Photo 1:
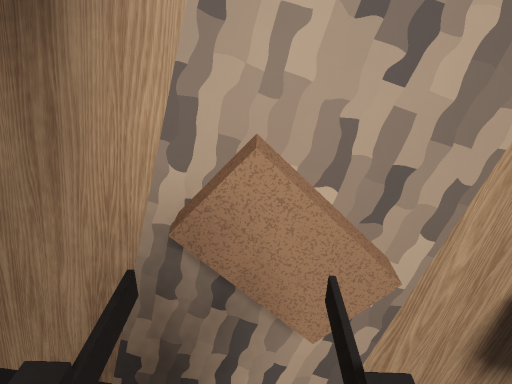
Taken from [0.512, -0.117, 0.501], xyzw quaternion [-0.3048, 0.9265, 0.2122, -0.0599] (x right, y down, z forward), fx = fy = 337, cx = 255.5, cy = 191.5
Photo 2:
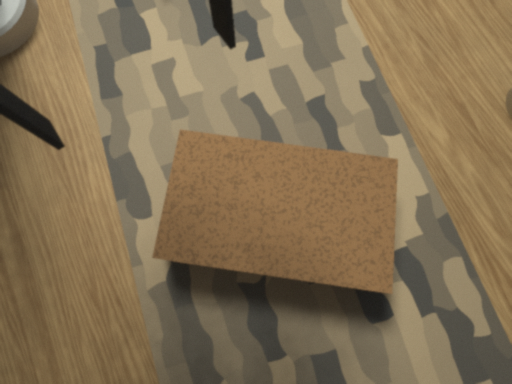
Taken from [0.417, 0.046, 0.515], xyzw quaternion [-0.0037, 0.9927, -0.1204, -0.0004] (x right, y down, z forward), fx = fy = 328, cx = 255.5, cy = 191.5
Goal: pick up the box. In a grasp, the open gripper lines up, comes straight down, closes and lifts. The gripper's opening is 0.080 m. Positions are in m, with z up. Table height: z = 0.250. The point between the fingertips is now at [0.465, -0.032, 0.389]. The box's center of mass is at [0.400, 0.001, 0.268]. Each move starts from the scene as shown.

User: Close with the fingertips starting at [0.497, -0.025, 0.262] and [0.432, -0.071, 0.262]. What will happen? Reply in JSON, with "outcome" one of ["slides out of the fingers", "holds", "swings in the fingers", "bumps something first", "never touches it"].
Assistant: {"outcome": "slides out of the fingers"}

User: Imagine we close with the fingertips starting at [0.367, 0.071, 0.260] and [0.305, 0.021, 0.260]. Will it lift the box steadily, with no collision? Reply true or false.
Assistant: false

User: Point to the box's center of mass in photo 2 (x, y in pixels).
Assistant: [277, 211]

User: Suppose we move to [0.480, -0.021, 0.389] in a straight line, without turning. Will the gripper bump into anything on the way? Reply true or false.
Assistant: false

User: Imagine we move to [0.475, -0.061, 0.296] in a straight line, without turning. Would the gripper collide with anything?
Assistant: No.
